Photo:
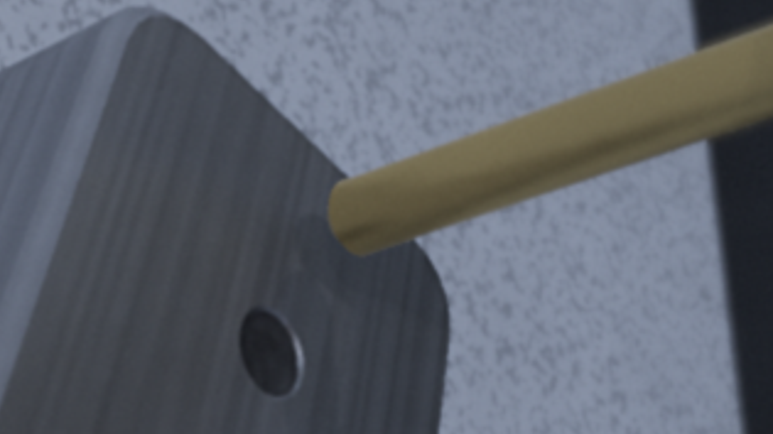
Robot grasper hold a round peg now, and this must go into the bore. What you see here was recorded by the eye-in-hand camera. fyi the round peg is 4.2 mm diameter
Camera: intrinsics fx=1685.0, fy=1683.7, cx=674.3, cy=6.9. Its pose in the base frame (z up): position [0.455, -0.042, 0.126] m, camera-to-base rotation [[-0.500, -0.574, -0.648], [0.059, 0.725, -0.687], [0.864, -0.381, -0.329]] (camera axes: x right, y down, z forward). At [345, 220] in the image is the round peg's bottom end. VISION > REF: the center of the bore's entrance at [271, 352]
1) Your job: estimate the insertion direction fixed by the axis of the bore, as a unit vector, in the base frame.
[0.00, 0.00, -1.00]
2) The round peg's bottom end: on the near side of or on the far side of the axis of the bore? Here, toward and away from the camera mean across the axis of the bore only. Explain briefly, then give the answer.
Leading end at [345, 220], bore at [271, 352]
Gap along the axis ≈ 3.0 mm
Pushed straight in, it lands at [301, 239]
Its miss has a component of 68.7 px to the far side
Scale that way ≈ 11.26 px/mm
Offset = 68.7 / 11.26 = 6.1 mm
So: far side
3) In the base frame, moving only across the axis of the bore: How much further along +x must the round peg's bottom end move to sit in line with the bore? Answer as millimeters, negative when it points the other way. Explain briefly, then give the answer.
Move toward the bottom of the picture ≈ 4.8 mm, along [-0.67, 0.74, 0.00]
Move to the far side ≈ -6.1 mm, along [-0.74, -0.67, 0.00]
x: 4.8 × -0.67 + -6.1 × -0.74 = 1.3 mm
So: 1.3
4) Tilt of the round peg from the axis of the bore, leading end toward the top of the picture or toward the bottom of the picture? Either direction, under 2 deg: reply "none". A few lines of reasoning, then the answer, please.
Leading end at [345, 220]
20 mm back along its center line: [663, 109]
If it were straight, that would be at [667, 84]
The difference has a component of 22.2 px toward the bottom of the picture
At about 20.29 px/mm, that's 22.2 / 20.29 = 1.1 mm
Its back end leans asin(1.1 / 20) = 3° that way, so its leading end points toward the top of the picture
So: up
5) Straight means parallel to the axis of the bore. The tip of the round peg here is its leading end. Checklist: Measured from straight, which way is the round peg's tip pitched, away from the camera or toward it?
The tip is pitched 5° away from the camera.
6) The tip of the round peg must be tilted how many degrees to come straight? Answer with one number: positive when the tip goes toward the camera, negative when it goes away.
+5°
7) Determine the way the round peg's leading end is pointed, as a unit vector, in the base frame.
[-0.02, -0.10, -1.00]
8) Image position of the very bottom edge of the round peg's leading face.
[354, 246]
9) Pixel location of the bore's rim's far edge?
[296, 340]
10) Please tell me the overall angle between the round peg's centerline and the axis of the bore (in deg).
6 deg
